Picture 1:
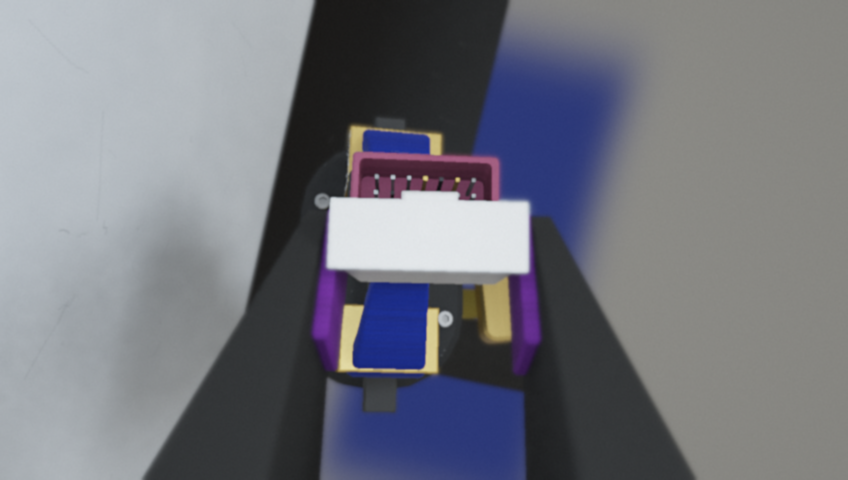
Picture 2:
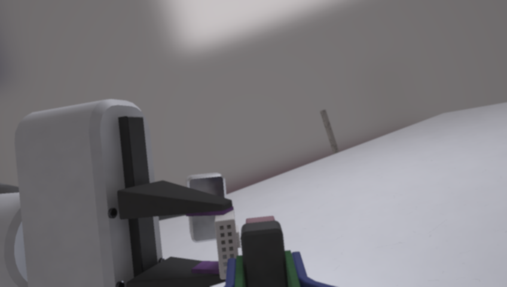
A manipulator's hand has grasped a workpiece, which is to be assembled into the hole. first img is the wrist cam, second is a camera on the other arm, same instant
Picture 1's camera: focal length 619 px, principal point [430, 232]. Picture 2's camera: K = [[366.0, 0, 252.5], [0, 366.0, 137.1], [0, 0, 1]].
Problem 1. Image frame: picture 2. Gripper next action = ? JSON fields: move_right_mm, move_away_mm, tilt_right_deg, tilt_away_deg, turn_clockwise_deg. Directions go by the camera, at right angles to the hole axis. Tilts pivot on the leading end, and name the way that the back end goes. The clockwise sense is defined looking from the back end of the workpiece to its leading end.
{"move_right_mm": 14.5, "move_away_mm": -1.5, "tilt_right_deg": 4, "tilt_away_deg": -4, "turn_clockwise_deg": 0}
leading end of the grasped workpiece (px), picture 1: [428, 258]
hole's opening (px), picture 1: [425, 183]
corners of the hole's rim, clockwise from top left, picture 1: [359, 157], [492, 163], [492, 209], [357, 204]
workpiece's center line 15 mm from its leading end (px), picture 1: [428, 247]
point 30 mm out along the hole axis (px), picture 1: [439, 116]
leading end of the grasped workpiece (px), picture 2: [227, 249]
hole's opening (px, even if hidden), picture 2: [263, 249]
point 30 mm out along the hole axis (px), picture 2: [260, 228]
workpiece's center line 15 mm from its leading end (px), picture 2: [227, 239]
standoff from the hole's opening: 4 mm
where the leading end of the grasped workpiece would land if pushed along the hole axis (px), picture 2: [227, 252]
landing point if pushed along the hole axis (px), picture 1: [426, 262]
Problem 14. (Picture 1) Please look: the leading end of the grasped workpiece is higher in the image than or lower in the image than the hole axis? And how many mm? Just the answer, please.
lower, 15 mm
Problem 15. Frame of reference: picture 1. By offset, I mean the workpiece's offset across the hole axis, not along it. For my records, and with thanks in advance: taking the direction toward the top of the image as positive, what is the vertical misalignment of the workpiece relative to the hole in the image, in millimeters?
-15 mm
